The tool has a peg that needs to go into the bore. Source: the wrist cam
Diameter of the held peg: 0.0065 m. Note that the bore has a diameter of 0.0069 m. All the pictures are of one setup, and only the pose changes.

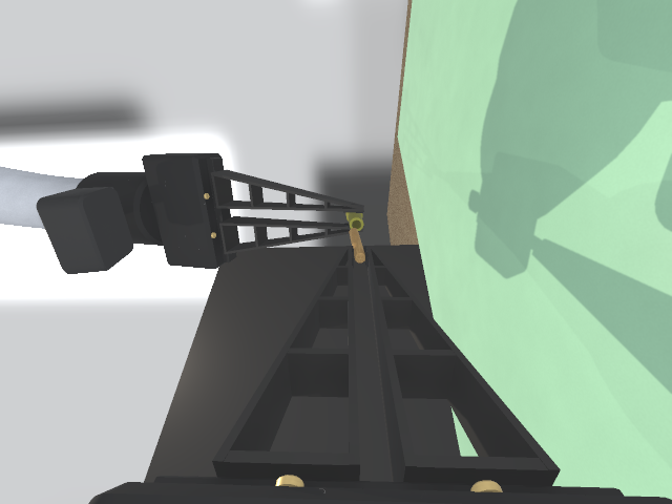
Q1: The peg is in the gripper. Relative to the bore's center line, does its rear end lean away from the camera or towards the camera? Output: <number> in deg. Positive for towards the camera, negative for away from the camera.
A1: -2
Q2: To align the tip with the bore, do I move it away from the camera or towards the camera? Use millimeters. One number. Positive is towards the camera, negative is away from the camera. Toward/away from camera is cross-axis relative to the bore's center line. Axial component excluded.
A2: +2.3
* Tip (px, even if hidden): (353, 231)
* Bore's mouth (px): (356, 224)
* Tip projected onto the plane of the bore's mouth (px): (352, 228)

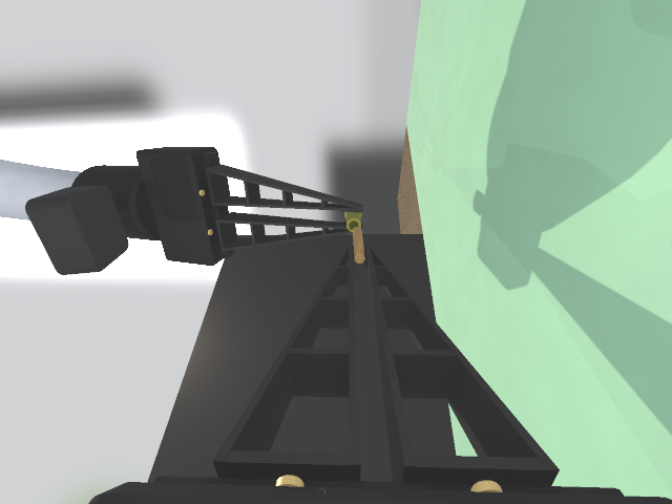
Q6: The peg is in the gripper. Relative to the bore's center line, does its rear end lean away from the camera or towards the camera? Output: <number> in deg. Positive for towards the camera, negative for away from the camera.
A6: 0
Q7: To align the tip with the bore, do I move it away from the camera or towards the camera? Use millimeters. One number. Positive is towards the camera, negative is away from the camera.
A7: +3.8
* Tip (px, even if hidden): (357, 230)
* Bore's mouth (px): (353, 225)
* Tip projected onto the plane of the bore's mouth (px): (357, 230)

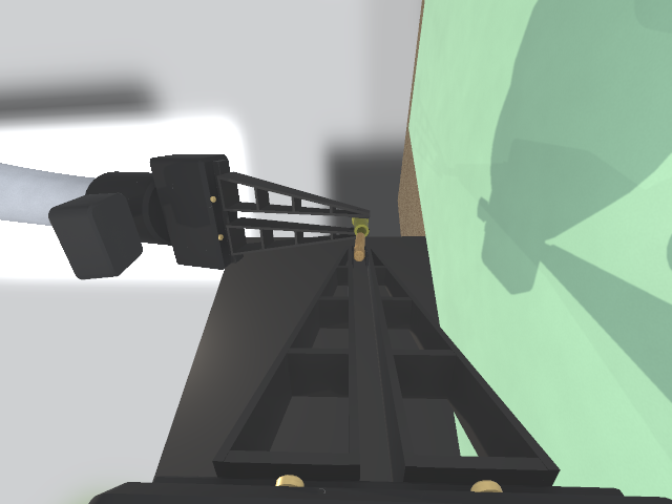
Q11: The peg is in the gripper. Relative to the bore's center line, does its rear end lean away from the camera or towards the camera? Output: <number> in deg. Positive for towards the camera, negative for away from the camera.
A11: +8
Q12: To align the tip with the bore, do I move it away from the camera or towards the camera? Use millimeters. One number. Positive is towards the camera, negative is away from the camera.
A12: +1.8
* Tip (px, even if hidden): (360, 236)
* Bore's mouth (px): (361, 231)
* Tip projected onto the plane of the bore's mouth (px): (360, 234)

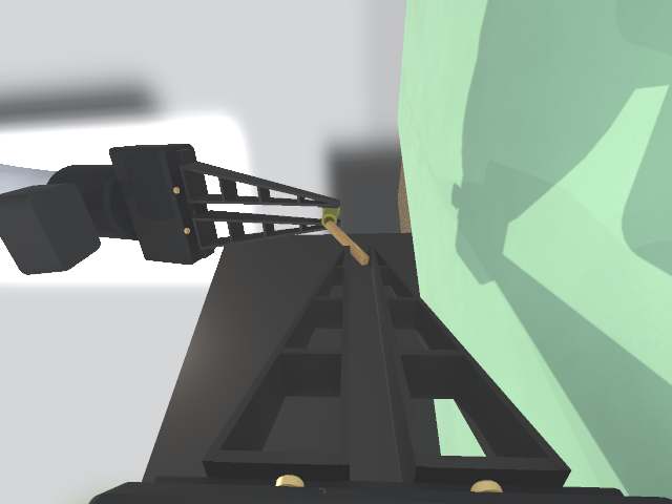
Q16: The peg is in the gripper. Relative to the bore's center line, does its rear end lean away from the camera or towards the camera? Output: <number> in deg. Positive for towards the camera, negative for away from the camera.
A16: -6
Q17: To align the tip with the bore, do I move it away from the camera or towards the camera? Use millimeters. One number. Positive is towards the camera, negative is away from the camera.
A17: +1.8
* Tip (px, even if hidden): (328, 224)
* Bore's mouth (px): (329, 221)
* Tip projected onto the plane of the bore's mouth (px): (329, 223)

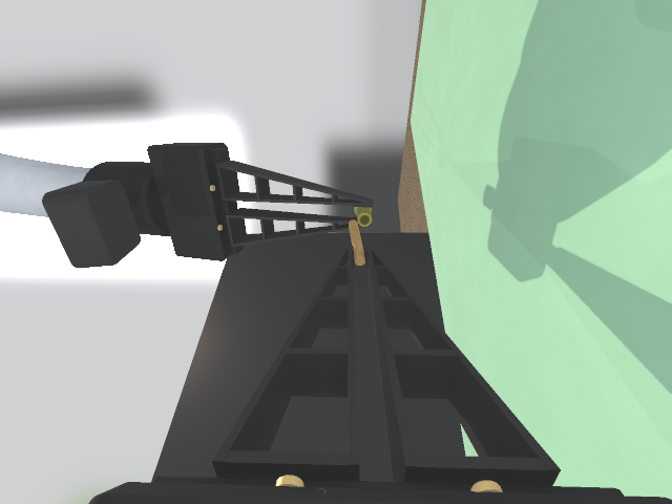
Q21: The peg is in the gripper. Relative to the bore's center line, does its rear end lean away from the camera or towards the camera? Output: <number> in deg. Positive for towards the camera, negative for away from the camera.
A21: -10
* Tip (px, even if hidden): (352, 223)
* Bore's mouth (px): (364, 220)
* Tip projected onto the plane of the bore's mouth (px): (352, 221)
